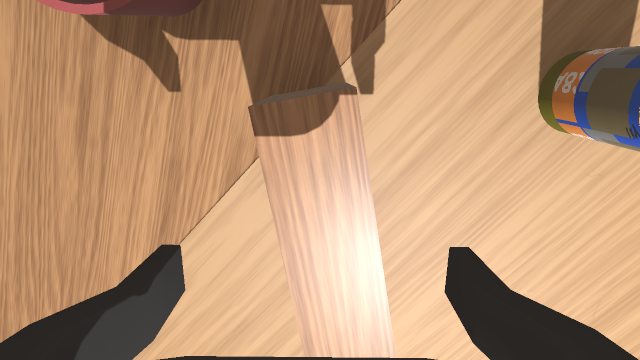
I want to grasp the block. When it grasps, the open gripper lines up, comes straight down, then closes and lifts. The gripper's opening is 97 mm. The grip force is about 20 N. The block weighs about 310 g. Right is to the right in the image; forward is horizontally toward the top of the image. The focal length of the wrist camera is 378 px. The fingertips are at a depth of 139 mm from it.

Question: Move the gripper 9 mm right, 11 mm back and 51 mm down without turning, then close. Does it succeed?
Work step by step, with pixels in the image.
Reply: Open fingertips: [238, 238] and [429, 239]
Their height above the table: 67 mm
Way in: clear.
The fingers overlap it by 9 mm from their tips.
Width at the pads: 51 mm
Once gripped, the pads press on it about 10° from head-on.
Weight: about 310 g
Center of mass: [328, 216], 2 mm horizontally from the middle of where it's gripped
The pads can hold that.
Answer: Yes

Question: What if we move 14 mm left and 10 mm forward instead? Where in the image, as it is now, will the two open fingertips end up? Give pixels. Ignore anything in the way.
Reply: [140, 243] and [409, 245]
